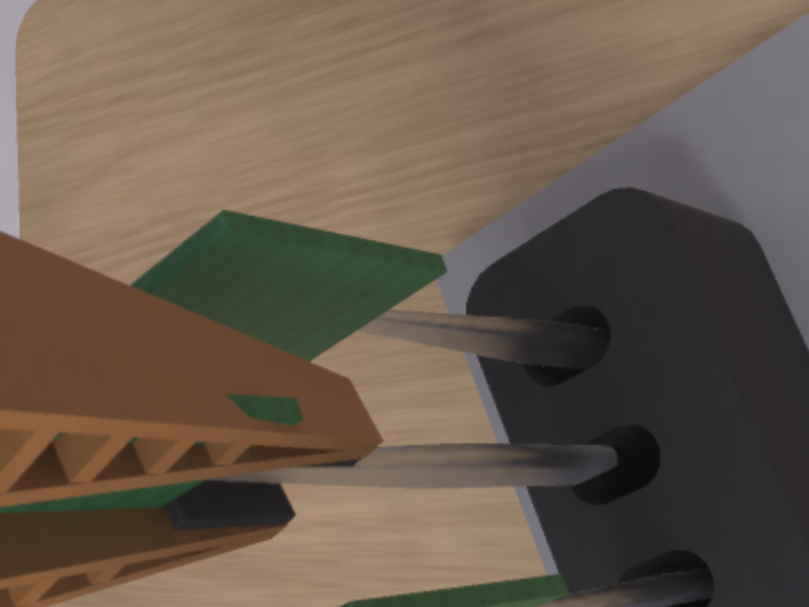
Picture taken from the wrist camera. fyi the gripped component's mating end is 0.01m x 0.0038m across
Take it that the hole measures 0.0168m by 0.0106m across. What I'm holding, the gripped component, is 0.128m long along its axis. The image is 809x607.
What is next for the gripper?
It's lined up and straight, so slide it straight in.
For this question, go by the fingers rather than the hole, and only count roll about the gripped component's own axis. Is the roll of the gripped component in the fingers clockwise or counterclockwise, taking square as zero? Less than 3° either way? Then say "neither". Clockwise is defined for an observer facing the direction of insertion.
clockwise
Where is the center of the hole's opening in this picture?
[612, 465]
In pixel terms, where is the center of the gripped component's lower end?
[601, 465]
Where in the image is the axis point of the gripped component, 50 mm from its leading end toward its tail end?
[417, 466]
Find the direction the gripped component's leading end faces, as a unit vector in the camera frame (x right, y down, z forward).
[0.68, 0.00, 0.74]
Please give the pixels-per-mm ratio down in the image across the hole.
6.3
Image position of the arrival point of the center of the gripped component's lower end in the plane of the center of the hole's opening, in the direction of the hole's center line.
[602, 465]
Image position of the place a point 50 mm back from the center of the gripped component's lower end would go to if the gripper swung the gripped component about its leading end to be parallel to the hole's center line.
[417, 466]
